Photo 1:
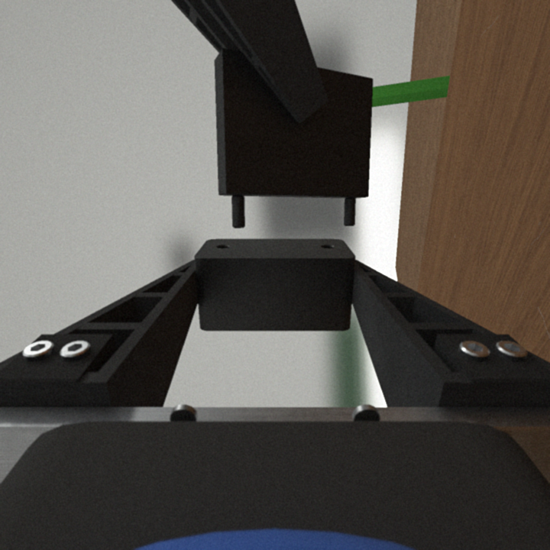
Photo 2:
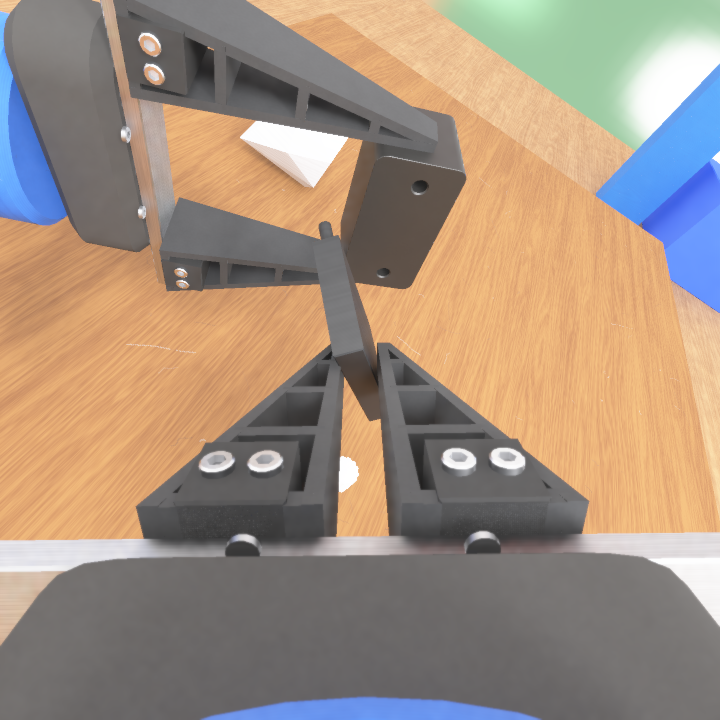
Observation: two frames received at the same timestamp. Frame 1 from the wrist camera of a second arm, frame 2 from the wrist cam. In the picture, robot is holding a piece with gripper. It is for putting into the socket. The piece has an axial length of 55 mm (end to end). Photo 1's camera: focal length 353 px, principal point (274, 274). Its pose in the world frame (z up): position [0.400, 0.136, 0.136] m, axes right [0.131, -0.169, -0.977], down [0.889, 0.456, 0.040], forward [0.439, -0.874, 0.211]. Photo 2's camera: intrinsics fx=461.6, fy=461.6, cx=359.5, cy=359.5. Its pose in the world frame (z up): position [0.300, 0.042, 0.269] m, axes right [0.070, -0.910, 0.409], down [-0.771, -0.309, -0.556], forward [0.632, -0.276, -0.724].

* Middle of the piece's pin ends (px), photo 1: (298, 227)
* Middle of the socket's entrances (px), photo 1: (275, 246)
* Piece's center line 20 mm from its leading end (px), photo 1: (298, 172)
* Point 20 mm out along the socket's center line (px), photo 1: (275, 201)
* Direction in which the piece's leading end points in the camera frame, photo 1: [0.01, 0.99, 0.16]
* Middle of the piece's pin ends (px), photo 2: (339, 266)
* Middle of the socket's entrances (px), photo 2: (399, 234)
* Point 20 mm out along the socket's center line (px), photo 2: (403, 272)
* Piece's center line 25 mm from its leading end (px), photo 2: (351, 318)
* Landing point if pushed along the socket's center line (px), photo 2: (340, 240)
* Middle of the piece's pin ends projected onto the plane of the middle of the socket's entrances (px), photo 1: (297, 261)
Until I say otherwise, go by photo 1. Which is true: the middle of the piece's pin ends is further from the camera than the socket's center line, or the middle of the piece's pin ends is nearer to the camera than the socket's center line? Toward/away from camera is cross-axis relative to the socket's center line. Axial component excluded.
Nearer
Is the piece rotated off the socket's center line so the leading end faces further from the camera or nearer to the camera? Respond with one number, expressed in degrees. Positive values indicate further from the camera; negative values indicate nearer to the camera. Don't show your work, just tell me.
-10
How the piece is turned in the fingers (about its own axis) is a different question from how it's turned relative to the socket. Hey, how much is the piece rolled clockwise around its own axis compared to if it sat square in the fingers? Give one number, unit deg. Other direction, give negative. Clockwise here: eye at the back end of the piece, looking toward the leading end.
-11
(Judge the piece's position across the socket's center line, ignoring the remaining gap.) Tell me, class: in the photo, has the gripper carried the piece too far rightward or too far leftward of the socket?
It has carried it too far rightward.
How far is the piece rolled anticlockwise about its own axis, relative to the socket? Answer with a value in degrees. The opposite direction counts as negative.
25
